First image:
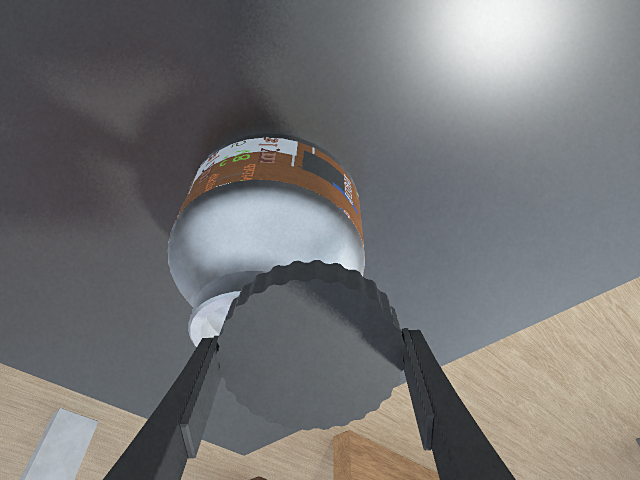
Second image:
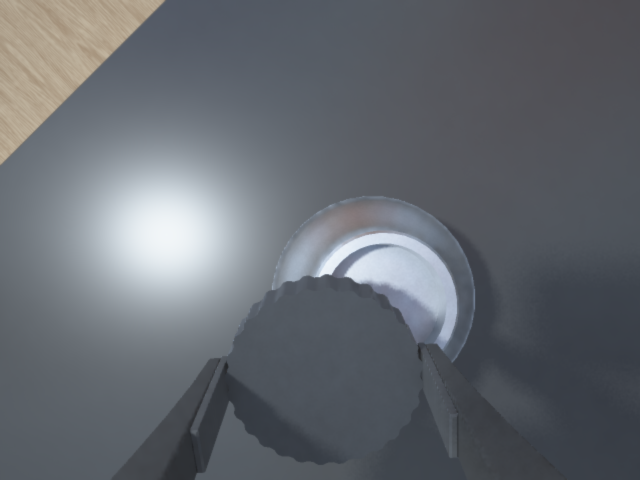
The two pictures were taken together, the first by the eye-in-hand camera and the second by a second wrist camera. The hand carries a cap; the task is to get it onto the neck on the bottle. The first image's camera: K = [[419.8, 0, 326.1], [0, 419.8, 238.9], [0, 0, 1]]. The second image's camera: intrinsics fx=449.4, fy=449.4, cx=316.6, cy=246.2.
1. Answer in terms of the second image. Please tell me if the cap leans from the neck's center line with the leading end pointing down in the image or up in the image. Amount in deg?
up, 17°
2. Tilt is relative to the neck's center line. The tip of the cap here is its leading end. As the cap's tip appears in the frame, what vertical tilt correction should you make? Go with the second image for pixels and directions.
Tip tilted down
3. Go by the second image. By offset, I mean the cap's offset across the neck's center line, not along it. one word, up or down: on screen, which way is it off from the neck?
down
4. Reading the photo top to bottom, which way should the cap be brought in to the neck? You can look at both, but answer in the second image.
Toward the top
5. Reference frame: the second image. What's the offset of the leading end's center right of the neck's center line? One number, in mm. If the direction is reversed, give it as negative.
-20.5
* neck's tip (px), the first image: [257, 338]
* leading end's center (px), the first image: [312, 337]
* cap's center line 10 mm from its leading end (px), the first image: [311, 358]
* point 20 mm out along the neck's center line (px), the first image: [249, 388]
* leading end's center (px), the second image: [323, 360]
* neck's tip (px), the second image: [384, 304]
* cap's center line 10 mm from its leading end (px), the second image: [324, 378]
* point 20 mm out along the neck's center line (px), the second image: [394, 311]
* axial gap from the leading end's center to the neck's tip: 10.9 mm
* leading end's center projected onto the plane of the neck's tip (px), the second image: [323, 353]
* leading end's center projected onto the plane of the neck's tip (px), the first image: [312, 311]
